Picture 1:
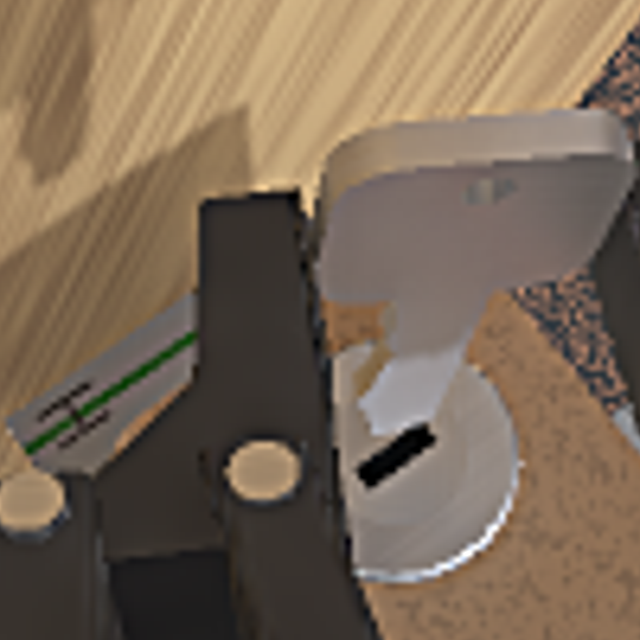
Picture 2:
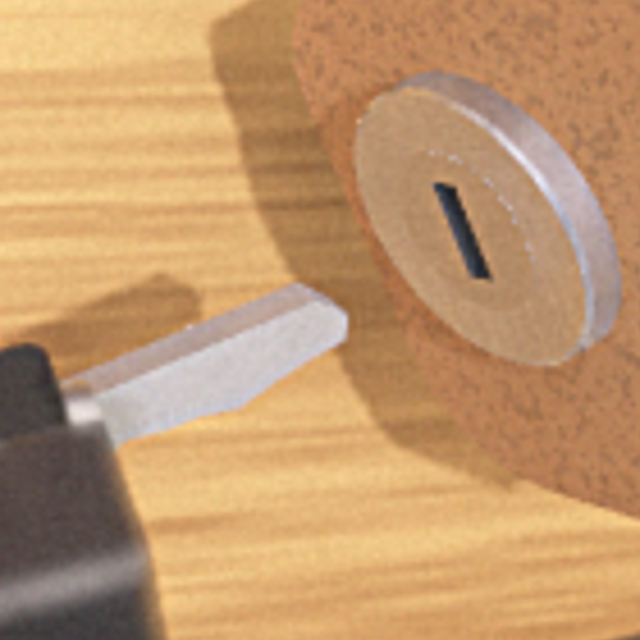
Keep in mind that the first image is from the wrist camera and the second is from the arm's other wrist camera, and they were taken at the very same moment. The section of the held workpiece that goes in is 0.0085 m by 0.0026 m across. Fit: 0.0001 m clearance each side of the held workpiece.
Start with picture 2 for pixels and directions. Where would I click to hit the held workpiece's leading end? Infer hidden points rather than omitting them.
(336, 317)
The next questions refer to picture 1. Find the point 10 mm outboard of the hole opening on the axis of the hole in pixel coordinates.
(400, 430)
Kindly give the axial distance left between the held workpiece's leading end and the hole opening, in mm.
12.0
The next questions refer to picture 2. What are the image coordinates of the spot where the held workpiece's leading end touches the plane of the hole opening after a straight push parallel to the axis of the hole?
(456, 242)
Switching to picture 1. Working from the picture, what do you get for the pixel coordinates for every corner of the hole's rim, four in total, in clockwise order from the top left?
(352, 469), (421, 419), (438, 441), (369, 491)
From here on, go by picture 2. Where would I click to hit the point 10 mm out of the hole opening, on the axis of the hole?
(361, 294)
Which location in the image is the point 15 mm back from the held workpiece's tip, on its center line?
(171, 388)
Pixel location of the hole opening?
(463, 231)
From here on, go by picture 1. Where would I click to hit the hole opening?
(395, 455)
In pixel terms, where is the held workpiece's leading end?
(382, 421)
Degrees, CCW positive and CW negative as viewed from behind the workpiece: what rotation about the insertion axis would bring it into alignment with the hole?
28°
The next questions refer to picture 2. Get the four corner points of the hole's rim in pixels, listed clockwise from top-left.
(431, 182), (455, 184), (494, 280), (470, 276)
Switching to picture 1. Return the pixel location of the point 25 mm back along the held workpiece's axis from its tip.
(425, 314)
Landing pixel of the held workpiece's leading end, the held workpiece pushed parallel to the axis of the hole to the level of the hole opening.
(377, 451)
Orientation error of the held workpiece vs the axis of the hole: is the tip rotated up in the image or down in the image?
Down
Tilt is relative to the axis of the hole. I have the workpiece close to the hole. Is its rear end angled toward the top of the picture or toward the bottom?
Top
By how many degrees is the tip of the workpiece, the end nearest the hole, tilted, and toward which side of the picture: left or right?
6° to the left
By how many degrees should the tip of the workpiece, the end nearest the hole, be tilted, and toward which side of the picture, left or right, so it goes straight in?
6° to the right
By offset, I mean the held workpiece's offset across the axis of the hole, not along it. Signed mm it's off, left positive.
1.8 mm
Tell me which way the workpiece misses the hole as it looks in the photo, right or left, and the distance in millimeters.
Left, 1.8 millimeters
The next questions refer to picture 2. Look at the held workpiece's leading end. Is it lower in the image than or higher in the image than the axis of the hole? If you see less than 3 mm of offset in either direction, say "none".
none
